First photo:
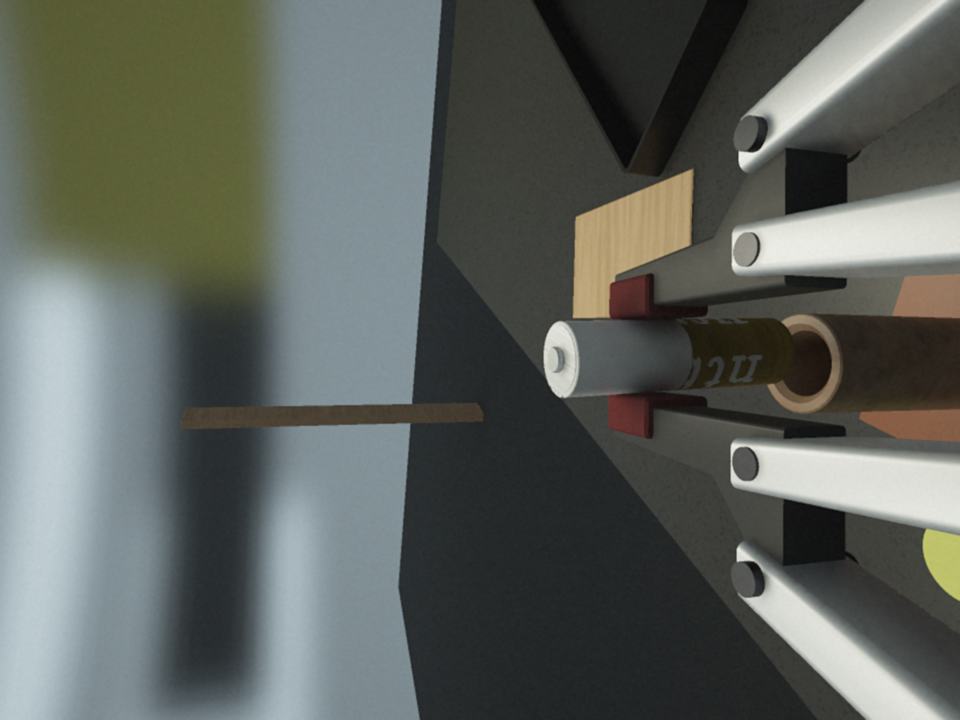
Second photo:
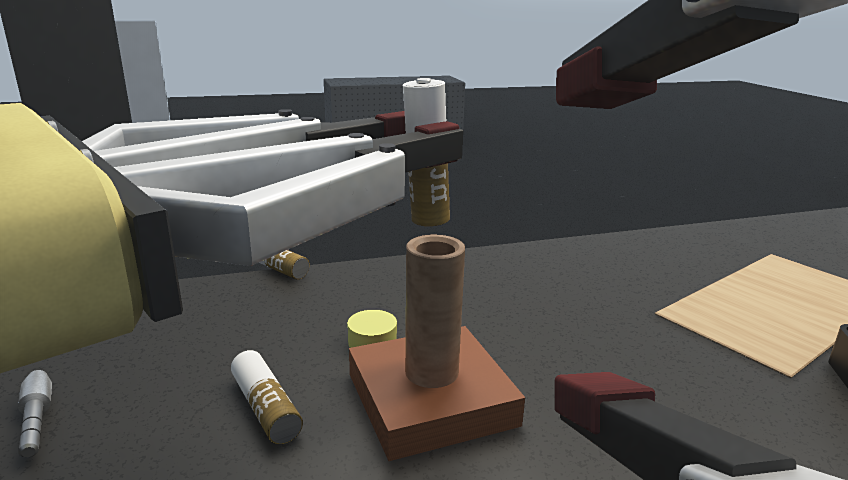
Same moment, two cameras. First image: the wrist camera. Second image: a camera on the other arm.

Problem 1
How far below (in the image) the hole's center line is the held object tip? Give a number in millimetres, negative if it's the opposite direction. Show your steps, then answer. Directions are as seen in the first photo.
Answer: Tip at (768, 350), hole at (798, 363)
Gap along the axis ≈ 12.9 mm
Pushed straight in, it lands at (817, 351)
Its miss has a component of 12.1 px toward the top of the picture
Scale that way ≈ 4.45 px/mm
Offset = 12.1 / 4.45 = 2.7 mm
Answer: -2.7
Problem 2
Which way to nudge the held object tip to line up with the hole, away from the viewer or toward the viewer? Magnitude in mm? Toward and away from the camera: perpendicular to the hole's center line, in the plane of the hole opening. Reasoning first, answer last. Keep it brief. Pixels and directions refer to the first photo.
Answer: The first photo: tip at (768, 350), hole at (798, 363)
The second photo: tip at (430, 219), hole at (435, 245)
Let g be the gap along the axis, d the offset away from the first photo's camera, and s the offset downward in the first photo
s ≈ -2.7 mm
In the first photo it looks 5.6 mm out along the axis: 0.72 g + 0.69 d + 0.01 s = 5.6
In the second photo it looks -2.1 mm across the axis (right is positive): 0.74 d - 0.67 s = -2.1
Solving: g = 12.9 mm, d = -5.3 mm
Answer: Away, 5.3 mm
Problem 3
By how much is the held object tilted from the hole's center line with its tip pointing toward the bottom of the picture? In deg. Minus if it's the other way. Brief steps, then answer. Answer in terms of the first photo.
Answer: Tip at (768, 350)
50 mm back along its center line: (558, 359)
If it were straight, that would be at (551, 349)
The difference has a component of 10.6 px toward the bottom of the picture
At about 5.28 px/mm, that's 10.6 / 5.28 = 2.0 mm
Its tail end leans asin(2.0 / 50) = 2° that way, so its tip points toward the top of the picture
Answer: -2
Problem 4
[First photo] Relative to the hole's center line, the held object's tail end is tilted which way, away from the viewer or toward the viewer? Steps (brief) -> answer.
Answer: If it were straight, the held object would be seen about 48° from end-on
It's seen about 45° from end-on
Its tail end leans 48 - 45 = 3° toward the viewer, so its tip points away from the viewer
Answer: Toward
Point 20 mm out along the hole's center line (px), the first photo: (724, 363)
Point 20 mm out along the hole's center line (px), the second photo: (437, 197)
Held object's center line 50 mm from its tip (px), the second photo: (423, 82)
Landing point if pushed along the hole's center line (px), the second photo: (430, 251)
